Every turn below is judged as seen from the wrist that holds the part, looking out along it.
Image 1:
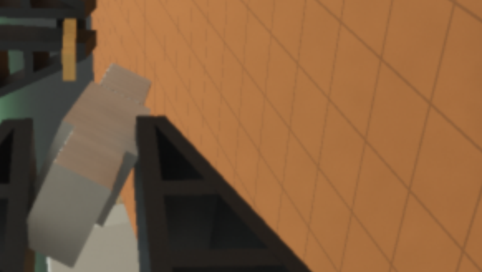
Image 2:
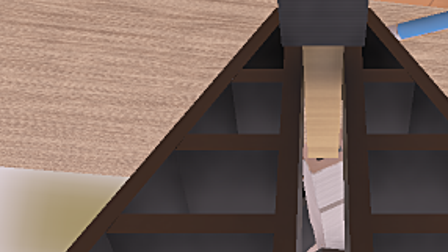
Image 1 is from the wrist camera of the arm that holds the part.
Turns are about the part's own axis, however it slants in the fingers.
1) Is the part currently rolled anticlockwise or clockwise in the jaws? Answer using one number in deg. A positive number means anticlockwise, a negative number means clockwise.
-24.9
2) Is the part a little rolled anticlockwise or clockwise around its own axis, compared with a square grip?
clockwise
